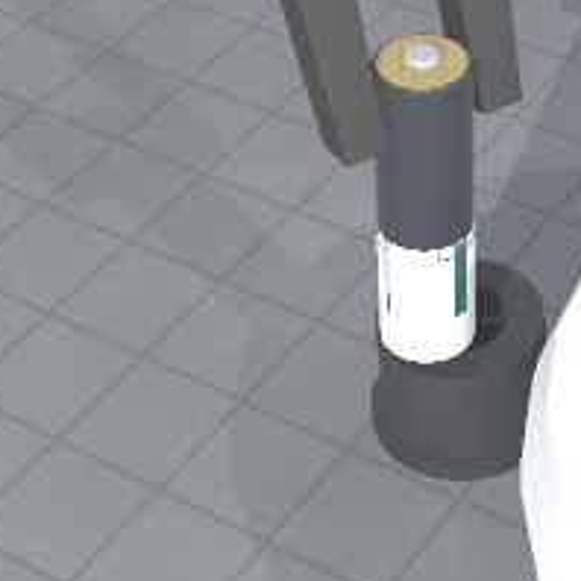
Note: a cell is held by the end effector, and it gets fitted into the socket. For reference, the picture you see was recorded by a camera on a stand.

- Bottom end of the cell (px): [428, 330]
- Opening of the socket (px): [460, 316]
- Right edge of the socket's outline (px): [507, 311]
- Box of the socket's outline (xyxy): [412, 283, 507, 351]
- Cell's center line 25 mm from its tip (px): [425, 201]
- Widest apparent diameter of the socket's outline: 96 px
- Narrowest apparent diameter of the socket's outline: 67 px
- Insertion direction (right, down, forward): [0.03, 0.84, 0.54]
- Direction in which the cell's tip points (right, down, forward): [-0.02, 0.85, 0.52]
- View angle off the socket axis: 46°
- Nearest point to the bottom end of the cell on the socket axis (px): [458, 300]
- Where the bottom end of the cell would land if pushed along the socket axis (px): [429, 347]
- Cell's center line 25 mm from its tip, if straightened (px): [417, 205]

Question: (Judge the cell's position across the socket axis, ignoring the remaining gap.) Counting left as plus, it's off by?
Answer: 5.0 mm

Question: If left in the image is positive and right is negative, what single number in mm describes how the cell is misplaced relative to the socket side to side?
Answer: +5.0 mm

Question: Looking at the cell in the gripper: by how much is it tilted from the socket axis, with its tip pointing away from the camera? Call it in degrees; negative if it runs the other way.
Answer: -1

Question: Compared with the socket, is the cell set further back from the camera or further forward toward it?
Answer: Further forward

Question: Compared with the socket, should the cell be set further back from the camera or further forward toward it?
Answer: Further back

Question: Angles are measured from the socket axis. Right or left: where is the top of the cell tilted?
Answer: right
